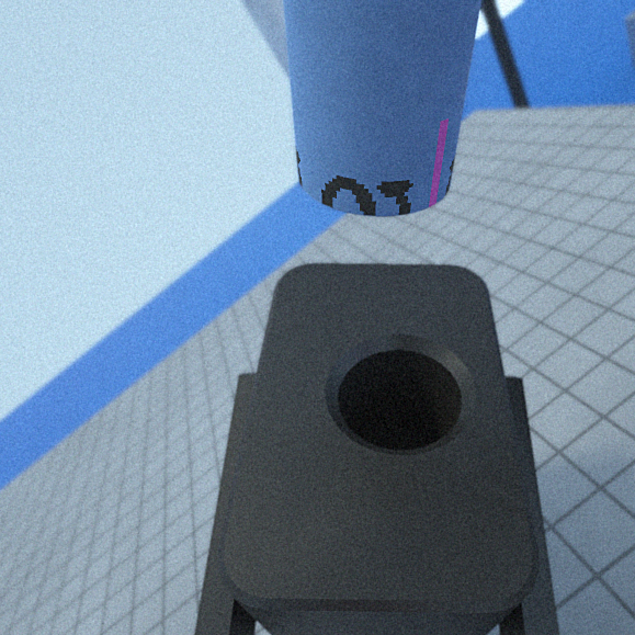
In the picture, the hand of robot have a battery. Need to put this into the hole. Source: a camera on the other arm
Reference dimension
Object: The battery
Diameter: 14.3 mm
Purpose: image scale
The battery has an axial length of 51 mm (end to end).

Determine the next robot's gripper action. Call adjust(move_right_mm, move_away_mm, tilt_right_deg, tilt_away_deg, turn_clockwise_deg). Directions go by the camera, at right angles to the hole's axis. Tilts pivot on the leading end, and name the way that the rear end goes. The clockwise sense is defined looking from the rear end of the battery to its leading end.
adjust(3.5, -5.5, -2, -4, 0)

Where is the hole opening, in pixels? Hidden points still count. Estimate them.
(400, 389)

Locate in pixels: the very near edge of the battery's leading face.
(371, 220)

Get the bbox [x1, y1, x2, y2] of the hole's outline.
[337, 342, 463, 443]

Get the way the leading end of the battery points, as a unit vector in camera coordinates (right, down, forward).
[-0.05, 0.64, 0.77]

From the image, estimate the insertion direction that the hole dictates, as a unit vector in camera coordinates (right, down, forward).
[-0.01, 0.59, 0.81]

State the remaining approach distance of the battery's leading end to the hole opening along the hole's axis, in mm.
25.3 mm

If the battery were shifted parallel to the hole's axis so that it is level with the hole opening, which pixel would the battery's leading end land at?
(375, 356)

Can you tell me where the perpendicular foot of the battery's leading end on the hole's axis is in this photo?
(412, 214)

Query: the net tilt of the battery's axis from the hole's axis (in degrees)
4°
